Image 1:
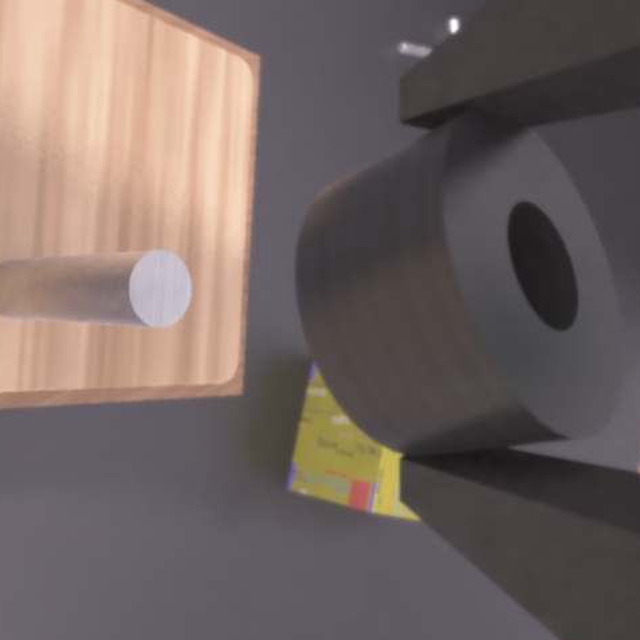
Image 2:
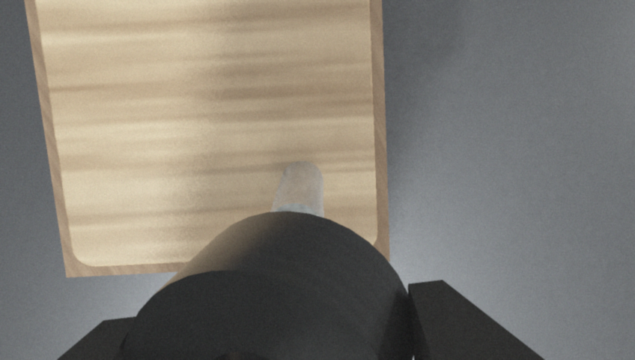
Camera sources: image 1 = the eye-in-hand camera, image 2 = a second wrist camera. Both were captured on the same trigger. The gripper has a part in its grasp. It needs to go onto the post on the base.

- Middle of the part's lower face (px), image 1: (397, 310)
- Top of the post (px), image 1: (161, 288)
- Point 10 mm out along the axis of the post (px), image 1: (200, 288)
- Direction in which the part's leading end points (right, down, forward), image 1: [-0.66, 0.27, 0.70]
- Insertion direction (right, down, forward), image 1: [-0.73, 0.00, 0.68]
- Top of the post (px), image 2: (294, 231)
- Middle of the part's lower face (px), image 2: (298, 320)
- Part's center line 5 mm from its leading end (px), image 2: (288, 338)
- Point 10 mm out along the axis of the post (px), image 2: (292, 245)
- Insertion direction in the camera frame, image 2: [0.01, -0.21, 0.98]
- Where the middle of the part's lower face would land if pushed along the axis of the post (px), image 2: (306, 229)
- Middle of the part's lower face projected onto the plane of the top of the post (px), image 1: (162, 304)
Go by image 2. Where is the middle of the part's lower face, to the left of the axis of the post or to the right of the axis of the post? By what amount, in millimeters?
Right, 2.6 mm
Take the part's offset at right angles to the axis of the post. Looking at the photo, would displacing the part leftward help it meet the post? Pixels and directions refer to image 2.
Yes
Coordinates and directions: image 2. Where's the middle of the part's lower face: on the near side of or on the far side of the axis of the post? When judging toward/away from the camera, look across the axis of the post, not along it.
Near side
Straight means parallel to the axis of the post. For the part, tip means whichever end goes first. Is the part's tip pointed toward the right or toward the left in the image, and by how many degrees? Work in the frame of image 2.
Toward the right, 14°
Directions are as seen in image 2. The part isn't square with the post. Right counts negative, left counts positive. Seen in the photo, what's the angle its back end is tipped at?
14°
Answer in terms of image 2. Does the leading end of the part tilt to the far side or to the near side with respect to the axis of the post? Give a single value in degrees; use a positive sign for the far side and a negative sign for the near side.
-8
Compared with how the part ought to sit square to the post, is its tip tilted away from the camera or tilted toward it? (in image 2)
Toward it
